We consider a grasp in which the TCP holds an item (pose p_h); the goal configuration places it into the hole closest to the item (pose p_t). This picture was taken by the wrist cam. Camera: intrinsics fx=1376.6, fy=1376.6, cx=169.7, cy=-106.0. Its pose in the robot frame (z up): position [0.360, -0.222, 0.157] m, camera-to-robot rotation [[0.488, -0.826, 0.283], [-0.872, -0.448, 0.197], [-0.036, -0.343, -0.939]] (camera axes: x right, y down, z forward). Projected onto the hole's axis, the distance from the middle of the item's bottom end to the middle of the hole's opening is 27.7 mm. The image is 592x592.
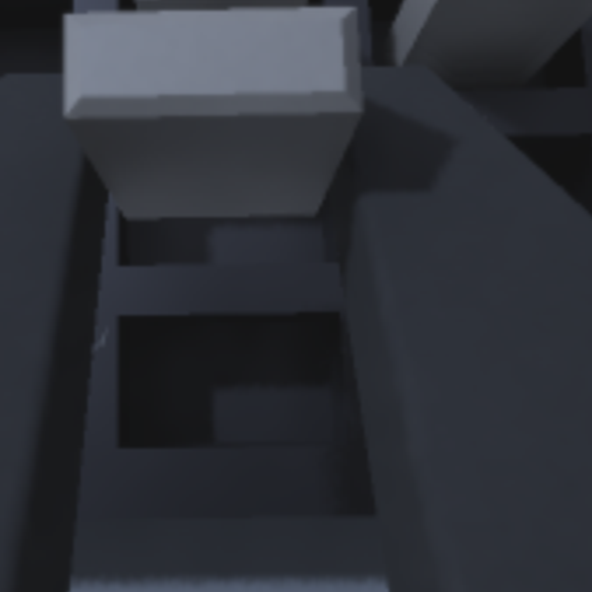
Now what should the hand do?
It's lined up and straight, so guide it straight in.

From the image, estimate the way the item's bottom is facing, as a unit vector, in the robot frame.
[0.01, -0.01, -1.00]

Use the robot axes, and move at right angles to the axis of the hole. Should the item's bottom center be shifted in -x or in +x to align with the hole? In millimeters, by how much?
+x, 2.2 mm

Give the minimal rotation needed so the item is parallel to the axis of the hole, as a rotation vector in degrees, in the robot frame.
[0, 0, 0]

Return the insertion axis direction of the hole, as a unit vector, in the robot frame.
[0.00, 0.00, -1.00]
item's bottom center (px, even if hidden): (219, 183)
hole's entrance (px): (225, 201)
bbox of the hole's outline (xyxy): [117, 138, 337, 266]
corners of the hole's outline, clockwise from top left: (117, 143), (330, 138), (337, 262), (117, 266)
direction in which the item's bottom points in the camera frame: [0.04, 0.34, 0.94]
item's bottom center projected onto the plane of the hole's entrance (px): (220, 224)
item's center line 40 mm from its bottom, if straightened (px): (218, 71)
